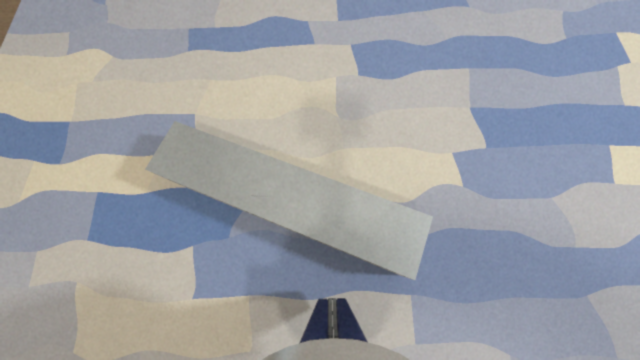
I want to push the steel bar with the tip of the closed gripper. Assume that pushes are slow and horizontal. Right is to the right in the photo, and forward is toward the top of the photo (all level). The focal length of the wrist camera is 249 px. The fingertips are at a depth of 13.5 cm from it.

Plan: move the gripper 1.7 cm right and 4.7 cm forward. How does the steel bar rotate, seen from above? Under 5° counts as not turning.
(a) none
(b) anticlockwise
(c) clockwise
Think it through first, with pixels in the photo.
The push goes from [332, 306] to [359, 218].
In the photo, it goes mostly up.
The center of mass is at [285, 196].
The push's line passes right of the center of mass.
Pushing up, right of the center of mass, turns it counterclockwise.
Answer: b
